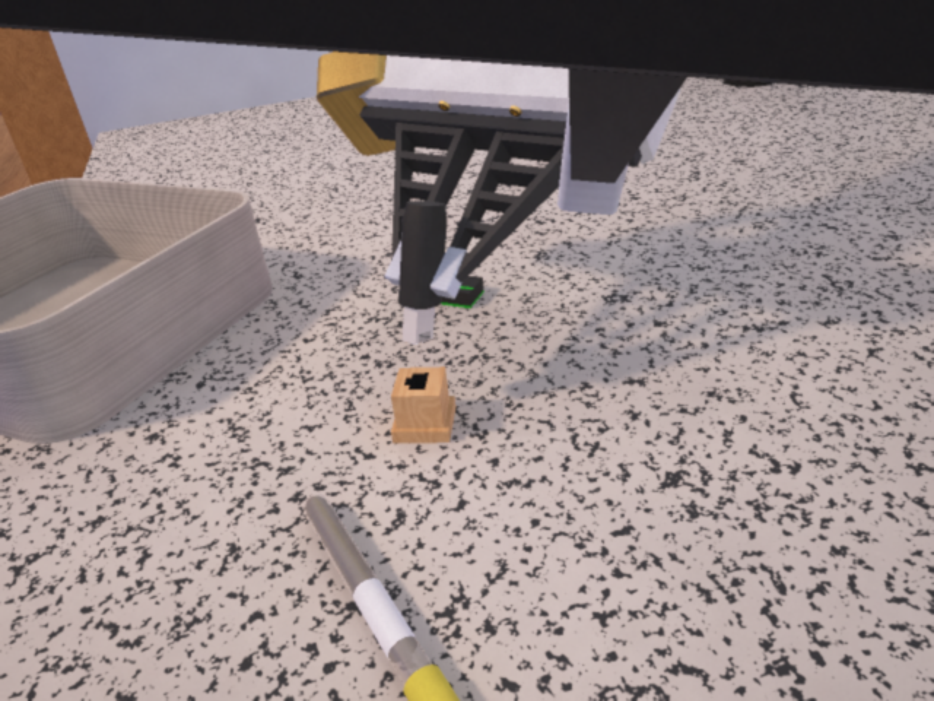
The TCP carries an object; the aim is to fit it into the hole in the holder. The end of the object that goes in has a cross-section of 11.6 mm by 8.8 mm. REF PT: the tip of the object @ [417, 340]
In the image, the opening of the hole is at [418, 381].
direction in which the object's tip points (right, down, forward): [-0.08, 0.94, 0.33]
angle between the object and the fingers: 36.0°
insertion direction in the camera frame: [0.09, 0.84, 0.54]
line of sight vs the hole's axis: 55.7°
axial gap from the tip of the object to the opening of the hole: 12 mm
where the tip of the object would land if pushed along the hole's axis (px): [421, 365]
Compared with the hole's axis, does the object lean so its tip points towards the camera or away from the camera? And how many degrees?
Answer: 12.1° towards
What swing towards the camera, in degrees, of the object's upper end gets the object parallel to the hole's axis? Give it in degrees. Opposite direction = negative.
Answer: 12.1
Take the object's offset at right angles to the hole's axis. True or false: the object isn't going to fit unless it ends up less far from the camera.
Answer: True
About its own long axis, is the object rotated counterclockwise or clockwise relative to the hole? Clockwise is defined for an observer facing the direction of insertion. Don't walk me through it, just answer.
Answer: clockwise
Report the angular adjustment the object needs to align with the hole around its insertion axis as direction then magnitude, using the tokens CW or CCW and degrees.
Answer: CCW 28.8
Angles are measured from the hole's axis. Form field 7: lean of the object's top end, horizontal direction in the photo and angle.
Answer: Right, 11.4°
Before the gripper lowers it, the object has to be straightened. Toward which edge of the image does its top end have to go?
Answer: Left
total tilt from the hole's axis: 16.6°
